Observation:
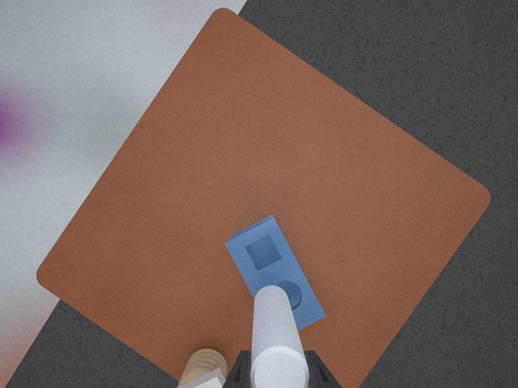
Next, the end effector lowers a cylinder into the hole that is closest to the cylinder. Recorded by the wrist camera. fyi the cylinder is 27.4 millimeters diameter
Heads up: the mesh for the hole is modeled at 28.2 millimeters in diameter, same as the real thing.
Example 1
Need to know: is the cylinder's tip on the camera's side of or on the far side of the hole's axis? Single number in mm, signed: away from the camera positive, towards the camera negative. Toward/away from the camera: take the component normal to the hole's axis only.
-7.5
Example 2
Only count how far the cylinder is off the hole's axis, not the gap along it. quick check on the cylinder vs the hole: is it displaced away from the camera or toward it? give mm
toward the camera, 7.5 mm
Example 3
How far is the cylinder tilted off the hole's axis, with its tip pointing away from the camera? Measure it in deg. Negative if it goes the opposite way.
1
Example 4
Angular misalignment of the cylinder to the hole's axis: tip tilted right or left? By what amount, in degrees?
Left, 1°
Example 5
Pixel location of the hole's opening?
(286, 296)
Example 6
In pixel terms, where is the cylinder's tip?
(271, 301)
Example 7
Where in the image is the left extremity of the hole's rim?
(270, 298)
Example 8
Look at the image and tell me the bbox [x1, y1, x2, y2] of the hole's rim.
[270, 280, 302, 311]
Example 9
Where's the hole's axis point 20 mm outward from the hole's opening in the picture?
(288, 305)
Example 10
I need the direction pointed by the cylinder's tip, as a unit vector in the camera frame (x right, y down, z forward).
[0.00, 0.00, 1.00]
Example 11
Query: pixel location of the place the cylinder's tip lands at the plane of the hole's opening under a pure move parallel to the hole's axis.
(270, 290)
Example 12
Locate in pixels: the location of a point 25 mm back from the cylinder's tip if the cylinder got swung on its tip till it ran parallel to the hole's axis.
(272, 315)
